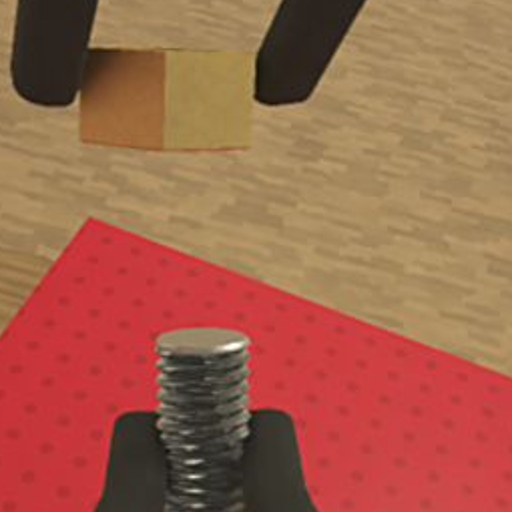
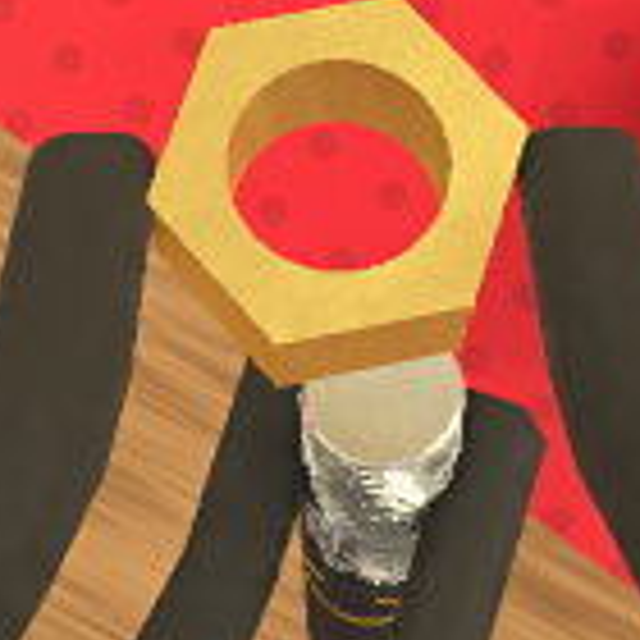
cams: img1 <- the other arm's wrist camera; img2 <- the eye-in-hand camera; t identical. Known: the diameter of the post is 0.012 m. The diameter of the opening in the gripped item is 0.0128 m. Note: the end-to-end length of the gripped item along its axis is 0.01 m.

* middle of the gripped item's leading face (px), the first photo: [166, 140]
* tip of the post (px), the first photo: [202, 337]
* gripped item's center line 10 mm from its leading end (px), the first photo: [169, 50]
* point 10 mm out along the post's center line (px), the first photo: [200, 256]
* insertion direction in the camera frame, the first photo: [0.01, 0.96, 0.27]
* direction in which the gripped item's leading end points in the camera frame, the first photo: [-0.04, 0.93, 0.36]
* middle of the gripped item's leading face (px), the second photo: [335, 219]
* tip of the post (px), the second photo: [382, 388]
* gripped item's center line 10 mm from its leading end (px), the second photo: [338, 165]
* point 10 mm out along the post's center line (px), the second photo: [384, 337]
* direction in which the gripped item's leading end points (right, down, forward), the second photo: [-0.03, 0.36, 0.93]
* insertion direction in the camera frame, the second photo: [-0.01, 0.45, 0.89]
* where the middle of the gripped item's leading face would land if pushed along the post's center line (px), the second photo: [337, 353]
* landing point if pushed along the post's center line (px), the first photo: [171, 335]
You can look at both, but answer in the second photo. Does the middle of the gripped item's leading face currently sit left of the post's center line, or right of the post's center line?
left
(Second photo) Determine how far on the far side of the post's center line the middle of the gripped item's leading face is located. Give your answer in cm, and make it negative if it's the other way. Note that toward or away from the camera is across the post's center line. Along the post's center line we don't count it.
0.26
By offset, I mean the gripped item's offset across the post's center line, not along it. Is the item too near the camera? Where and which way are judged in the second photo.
No
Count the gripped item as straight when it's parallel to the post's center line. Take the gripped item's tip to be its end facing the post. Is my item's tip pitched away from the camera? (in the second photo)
Yes.
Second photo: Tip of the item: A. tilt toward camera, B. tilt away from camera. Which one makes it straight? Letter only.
A
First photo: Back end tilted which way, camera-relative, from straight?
Toward the camera.
